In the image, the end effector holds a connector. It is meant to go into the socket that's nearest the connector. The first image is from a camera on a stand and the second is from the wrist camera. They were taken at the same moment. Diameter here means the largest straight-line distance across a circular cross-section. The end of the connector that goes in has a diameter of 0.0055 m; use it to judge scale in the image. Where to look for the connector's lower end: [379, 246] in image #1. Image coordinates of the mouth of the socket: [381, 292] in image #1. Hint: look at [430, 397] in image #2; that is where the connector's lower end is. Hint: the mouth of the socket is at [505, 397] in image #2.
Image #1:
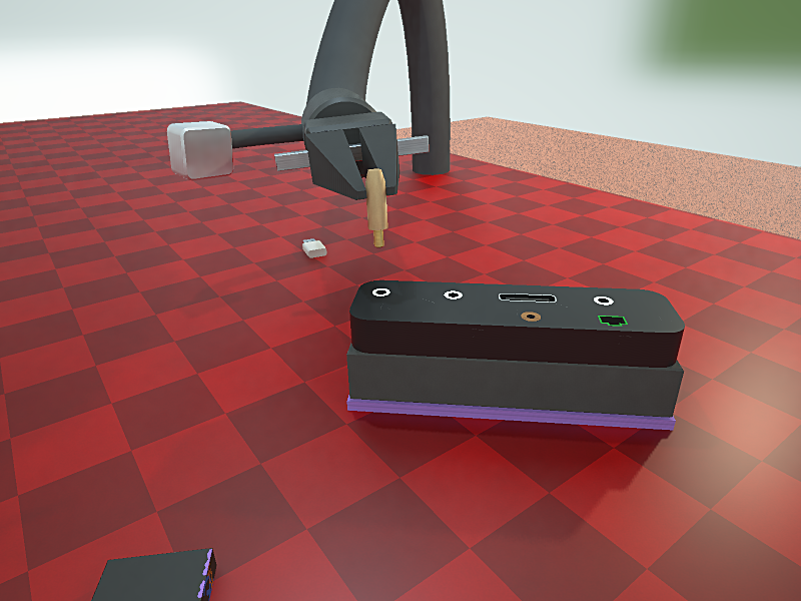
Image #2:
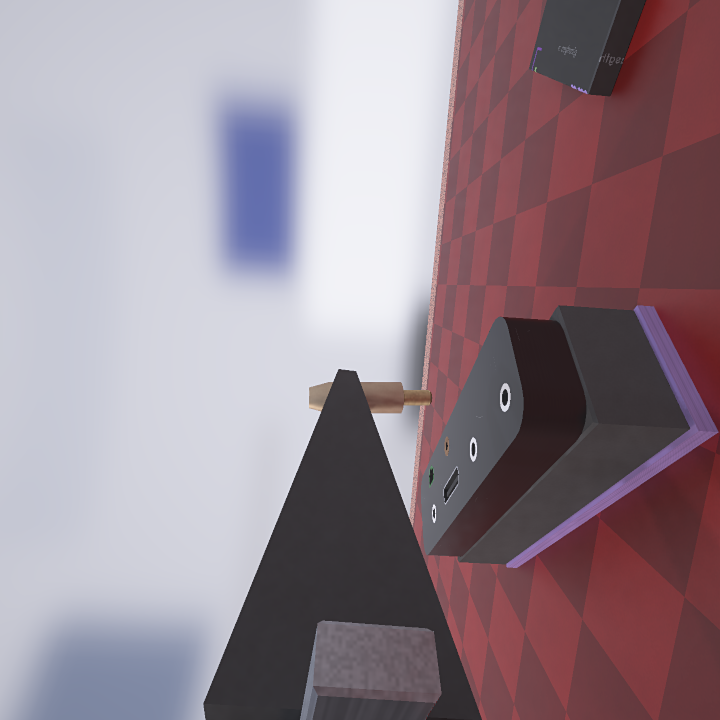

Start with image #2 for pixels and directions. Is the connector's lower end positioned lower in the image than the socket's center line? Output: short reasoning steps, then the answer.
Tip at [430, 397], socket at [505, 397]
Gap along the axis ≈ 27.5 mm
Pushed straight in, it lands at [506, 402]
Its miss has a component of 4.7 px down in the image
Scale that way ≈ 2.78 px/mm
Offset = 4.7 / 2.78 = 1.7 mm
Answer: Yes
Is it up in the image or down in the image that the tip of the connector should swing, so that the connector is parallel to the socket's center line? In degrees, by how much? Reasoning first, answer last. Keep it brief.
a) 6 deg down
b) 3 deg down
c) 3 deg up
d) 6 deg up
Tip at [430, 397]
30 mm back along its center line: [346, 397]
If it were straight, that would be at [346, 392]
The difference has a component of 5.0 px down in the image
At about 2.86 px/mm, that's 5.0 / 2.86 = 1.7 mm
Its rear end leans asin(1.7 / 30) = 3° that way, so its tip points up in the image
Answer: b
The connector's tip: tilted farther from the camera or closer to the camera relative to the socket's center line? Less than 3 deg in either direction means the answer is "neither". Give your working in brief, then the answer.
If it were straight, the connector would be seen about 78° from end-on
It's seen about 74° from end-on
Its rear end leans 78 - 74 = 4° closer to the camera, so its tip points farther from the camera
Answer: Farther
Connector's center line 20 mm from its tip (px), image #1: [377, 212]
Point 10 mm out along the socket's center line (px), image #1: [380, 276]
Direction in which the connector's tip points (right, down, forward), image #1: [0.04, 0.93, 0.35]
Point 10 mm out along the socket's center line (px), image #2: [477, 395]
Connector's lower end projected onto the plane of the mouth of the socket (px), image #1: [380, 290]
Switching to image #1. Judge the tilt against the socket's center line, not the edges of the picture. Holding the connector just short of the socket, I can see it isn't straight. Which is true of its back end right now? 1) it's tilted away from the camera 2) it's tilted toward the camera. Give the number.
1
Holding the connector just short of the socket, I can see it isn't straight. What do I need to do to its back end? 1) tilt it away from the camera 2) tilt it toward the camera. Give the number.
2
